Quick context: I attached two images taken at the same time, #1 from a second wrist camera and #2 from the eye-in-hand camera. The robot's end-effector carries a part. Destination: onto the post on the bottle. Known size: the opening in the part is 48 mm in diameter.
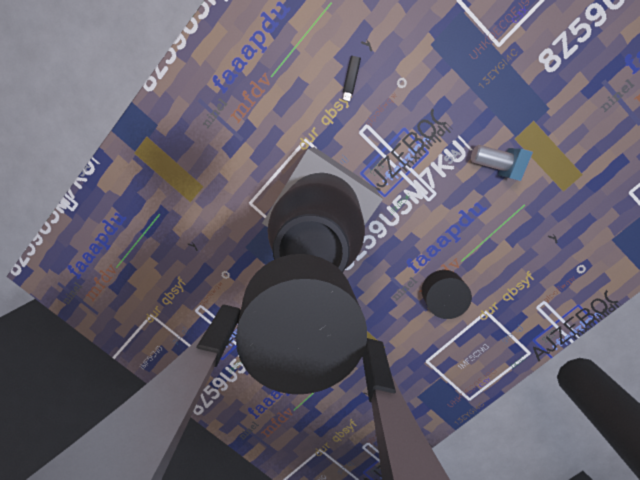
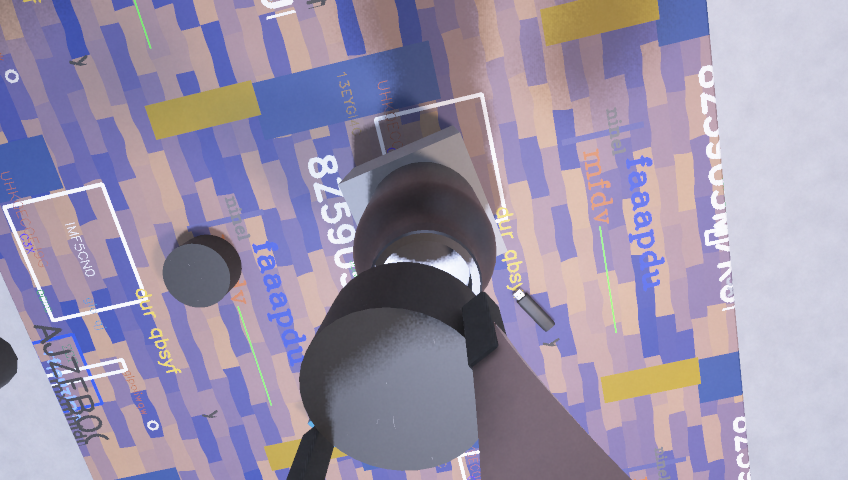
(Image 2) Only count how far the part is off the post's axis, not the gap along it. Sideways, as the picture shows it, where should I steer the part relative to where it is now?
Further right
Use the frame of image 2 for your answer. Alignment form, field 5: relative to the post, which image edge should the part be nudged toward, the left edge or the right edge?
Right edge
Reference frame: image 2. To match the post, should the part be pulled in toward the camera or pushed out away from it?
Pushed out
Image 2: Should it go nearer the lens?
No
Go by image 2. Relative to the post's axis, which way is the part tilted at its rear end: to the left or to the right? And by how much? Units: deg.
6° left
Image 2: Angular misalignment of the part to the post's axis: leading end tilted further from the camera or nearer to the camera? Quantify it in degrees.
7° nearer
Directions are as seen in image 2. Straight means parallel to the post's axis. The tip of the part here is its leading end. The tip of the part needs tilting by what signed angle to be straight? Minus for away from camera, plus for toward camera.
-7°
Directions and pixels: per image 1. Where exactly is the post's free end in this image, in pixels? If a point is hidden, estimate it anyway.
[310, 252]
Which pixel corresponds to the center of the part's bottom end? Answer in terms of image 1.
[298, 306]
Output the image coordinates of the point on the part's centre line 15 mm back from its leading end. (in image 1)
[300, 322]
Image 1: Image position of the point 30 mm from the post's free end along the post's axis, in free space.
[306, 269]
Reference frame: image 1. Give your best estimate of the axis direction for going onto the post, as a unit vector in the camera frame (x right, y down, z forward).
[0.05, -0.27, 0.96]
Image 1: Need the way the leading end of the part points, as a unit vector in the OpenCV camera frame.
[-0.11, -0.29, 0.95]
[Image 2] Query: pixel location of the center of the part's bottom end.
[409, 337]
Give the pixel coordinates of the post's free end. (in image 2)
[425, 286]
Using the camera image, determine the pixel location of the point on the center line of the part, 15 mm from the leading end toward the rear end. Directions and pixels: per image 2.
[401, 365]
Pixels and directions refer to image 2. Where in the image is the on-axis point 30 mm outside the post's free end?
[425, 314]
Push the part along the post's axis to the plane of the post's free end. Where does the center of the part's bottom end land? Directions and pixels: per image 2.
[412, 275]
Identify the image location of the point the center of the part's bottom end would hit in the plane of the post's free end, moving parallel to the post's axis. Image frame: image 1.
[309, 263]
